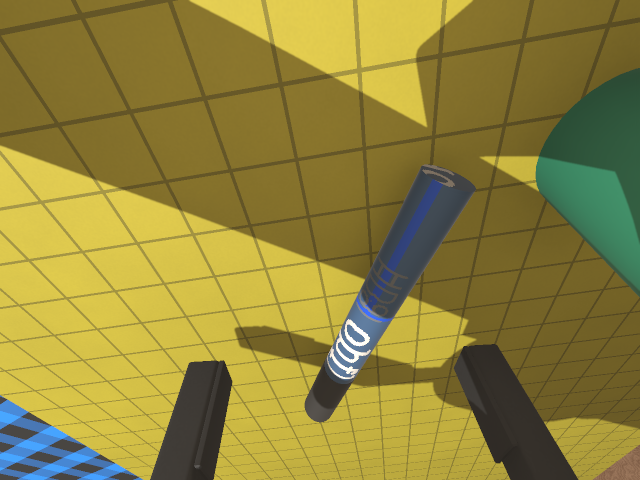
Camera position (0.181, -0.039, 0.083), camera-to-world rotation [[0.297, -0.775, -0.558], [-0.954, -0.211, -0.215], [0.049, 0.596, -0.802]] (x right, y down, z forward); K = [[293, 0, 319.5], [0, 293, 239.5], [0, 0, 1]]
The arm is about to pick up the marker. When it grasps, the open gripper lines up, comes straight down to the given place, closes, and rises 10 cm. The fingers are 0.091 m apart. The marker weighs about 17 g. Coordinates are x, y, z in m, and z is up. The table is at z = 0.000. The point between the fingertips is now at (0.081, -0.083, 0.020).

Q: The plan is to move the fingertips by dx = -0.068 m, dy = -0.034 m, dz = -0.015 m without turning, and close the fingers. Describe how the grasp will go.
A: The fingers miss it, and close on air.
